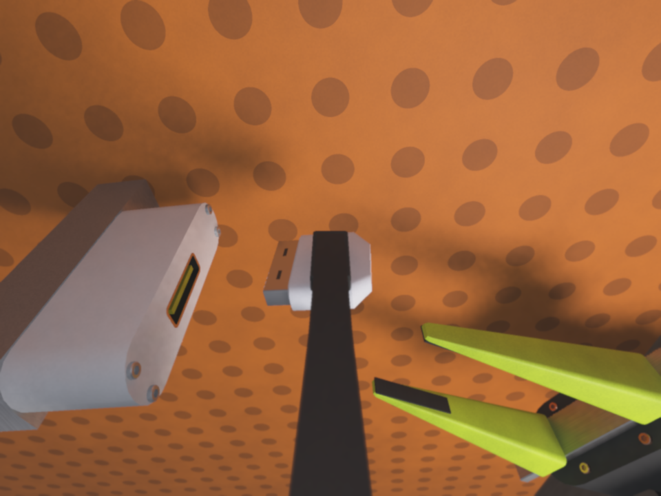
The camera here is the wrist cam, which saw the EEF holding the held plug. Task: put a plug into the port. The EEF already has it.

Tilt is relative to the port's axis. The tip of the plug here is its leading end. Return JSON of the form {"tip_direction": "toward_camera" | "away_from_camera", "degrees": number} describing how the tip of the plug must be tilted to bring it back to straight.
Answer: {"tip_direction": "toward_camera", "degrees": 4}
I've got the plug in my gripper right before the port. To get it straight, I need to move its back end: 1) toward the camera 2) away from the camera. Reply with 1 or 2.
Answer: 2
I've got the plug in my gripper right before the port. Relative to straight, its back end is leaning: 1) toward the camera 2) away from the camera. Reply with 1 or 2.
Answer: 1
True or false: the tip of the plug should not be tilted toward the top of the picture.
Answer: True
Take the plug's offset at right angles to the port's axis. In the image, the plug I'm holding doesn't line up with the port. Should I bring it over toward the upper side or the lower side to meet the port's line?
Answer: lower
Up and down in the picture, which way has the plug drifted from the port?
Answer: Up
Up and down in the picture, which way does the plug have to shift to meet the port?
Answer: Down
